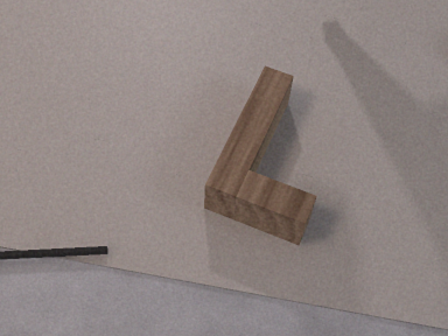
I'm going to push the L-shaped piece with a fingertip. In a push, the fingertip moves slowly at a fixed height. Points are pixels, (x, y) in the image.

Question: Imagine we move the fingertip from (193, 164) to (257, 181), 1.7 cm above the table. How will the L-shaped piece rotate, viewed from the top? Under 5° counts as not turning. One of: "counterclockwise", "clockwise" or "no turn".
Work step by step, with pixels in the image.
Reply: In the image, it goes mostly right.
The center of mass is at (256, 160).
The push's line passes below the center of mass.
Pushing right, below the center of mass, turns it counterclockwise.
Answer: counterclockwise
